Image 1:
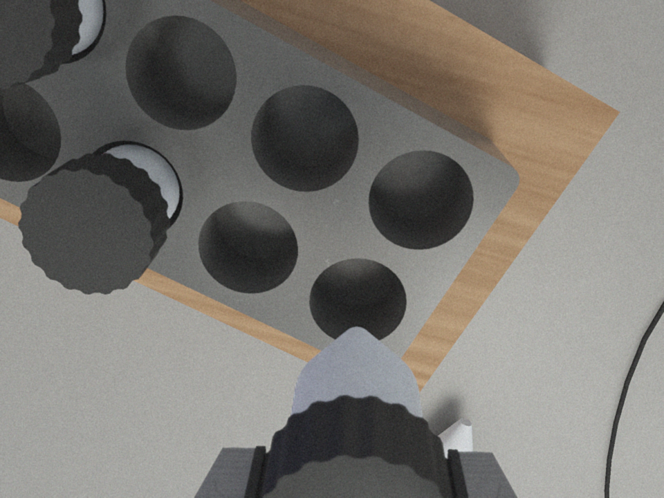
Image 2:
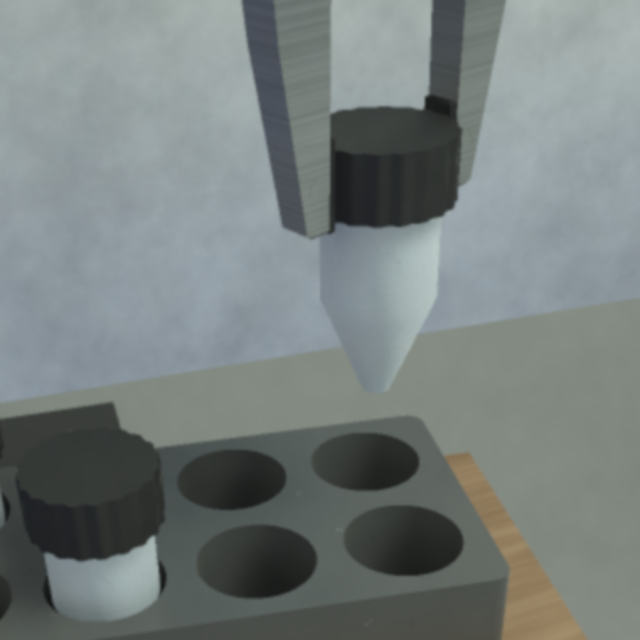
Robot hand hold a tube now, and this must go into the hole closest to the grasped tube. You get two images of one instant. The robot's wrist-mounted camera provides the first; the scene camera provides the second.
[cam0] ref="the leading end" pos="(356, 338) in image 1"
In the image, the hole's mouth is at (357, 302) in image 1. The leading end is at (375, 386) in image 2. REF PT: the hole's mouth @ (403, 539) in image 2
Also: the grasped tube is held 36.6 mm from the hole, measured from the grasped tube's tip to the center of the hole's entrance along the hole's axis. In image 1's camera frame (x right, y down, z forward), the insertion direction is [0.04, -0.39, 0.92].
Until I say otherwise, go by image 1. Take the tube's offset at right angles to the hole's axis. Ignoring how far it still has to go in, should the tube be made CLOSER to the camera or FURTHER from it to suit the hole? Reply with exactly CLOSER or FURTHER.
FURTHER

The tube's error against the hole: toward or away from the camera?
Toward

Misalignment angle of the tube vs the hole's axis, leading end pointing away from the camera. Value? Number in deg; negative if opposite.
0

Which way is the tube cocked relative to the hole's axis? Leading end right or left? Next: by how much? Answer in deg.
0 degrees

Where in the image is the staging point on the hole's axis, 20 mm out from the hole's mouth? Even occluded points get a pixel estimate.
(357, 339)

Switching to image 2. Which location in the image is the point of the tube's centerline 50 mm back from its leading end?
(380, 161)

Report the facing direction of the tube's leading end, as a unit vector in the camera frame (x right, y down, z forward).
[0.04, 0.81, 0.58]

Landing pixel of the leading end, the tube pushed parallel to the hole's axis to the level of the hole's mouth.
(372, 520)

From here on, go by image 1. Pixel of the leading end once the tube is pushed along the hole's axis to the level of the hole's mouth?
(357, 270)

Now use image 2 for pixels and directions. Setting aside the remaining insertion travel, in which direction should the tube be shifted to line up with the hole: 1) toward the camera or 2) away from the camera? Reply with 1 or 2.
1

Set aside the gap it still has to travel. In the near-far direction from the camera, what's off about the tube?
It's too far from the camera.

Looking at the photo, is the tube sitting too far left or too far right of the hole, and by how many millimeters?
Too far left, 7.4 mm

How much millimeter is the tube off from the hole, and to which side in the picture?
7.4 mm to the left
